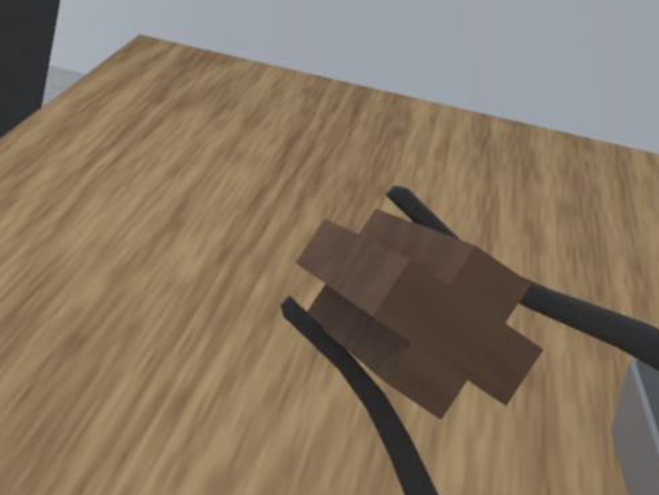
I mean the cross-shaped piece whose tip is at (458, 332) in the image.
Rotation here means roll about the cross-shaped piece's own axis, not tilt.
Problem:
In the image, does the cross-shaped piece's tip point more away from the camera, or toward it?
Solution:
toward
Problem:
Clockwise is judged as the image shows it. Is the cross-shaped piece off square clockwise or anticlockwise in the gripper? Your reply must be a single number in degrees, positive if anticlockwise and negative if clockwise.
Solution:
10
